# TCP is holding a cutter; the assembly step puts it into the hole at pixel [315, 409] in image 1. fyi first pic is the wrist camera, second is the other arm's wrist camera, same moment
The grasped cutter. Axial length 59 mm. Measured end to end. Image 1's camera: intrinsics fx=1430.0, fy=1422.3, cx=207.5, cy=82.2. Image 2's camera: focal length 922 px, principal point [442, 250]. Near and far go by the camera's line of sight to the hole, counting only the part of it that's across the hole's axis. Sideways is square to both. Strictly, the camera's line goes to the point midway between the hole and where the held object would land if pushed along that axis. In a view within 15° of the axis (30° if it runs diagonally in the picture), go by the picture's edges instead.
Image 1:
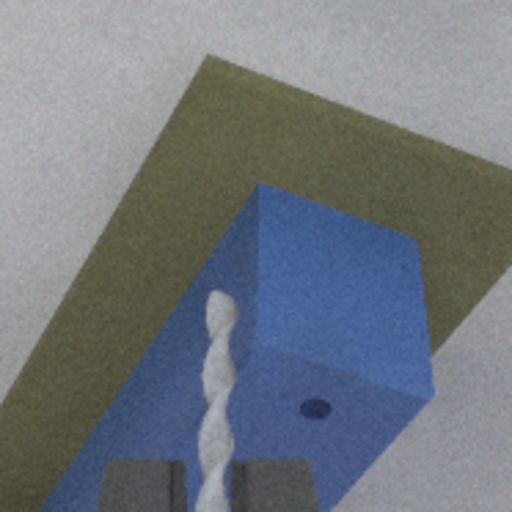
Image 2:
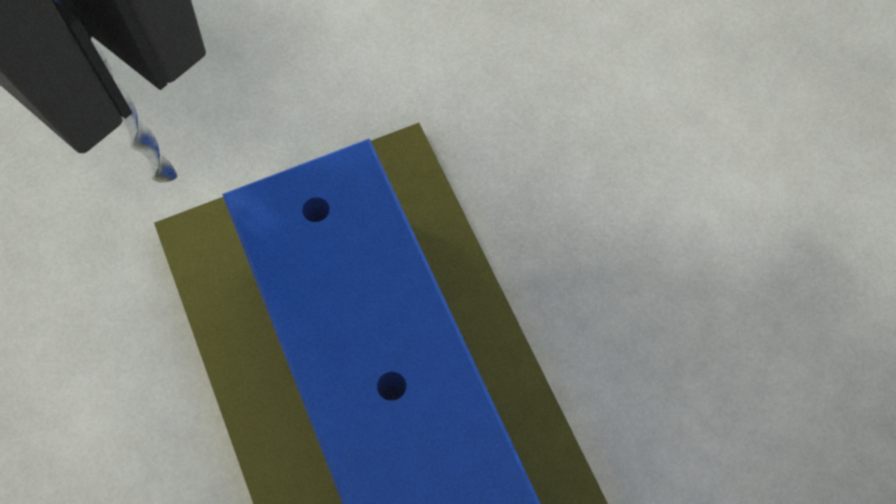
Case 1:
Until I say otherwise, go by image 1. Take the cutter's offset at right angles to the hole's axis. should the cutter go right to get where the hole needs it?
yes

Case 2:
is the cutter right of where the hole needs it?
no

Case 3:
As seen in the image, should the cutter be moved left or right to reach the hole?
Right

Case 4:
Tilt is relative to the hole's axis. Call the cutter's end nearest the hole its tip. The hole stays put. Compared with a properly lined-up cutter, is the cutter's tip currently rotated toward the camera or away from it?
The tip is rotated 3° away from the camera.

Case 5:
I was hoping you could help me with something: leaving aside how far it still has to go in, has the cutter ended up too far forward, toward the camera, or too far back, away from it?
forward

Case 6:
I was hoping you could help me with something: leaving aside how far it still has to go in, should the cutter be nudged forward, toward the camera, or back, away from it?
back
